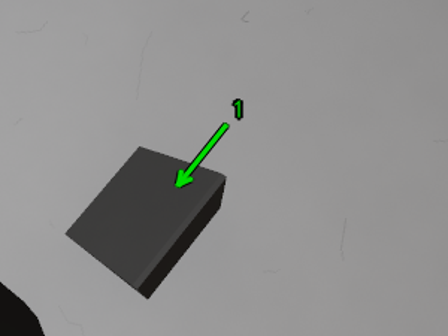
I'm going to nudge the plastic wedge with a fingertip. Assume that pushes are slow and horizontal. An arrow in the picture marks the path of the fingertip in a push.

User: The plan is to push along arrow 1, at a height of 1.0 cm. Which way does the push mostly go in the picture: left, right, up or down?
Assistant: down

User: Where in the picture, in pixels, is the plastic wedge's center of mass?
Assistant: [152, 222]

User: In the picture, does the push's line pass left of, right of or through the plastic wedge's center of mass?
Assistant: Through it

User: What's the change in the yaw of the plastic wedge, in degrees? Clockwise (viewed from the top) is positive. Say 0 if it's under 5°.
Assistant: 0
